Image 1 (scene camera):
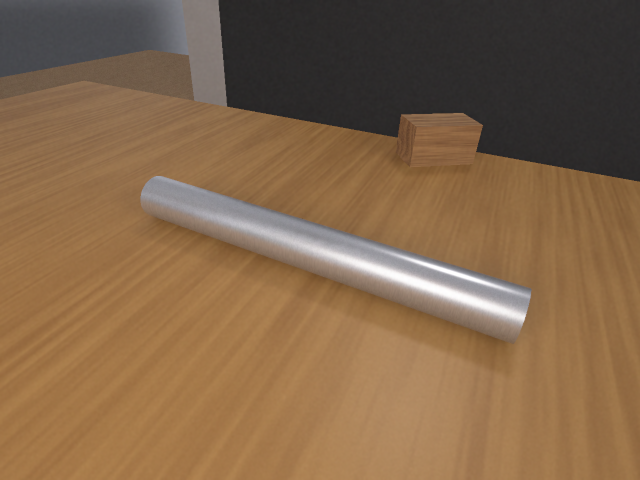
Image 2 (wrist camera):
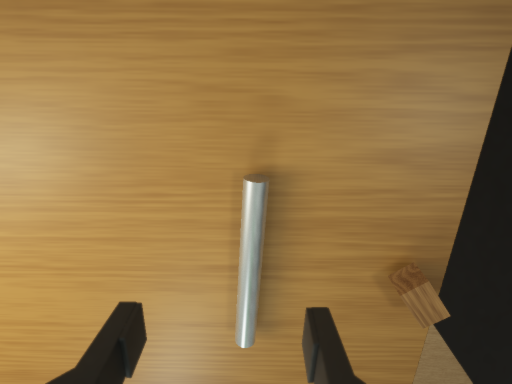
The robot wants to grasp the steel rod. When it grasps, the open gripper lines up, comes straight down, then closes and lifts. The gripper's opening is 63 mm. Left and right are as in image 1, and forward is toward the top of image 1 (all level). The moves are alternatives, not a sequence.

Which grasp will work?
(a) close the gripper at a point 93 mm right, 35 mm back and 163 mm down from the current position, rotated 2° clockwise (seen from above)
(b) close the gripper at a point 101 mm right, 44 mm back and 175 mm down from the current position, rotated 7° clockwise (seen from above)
(b)
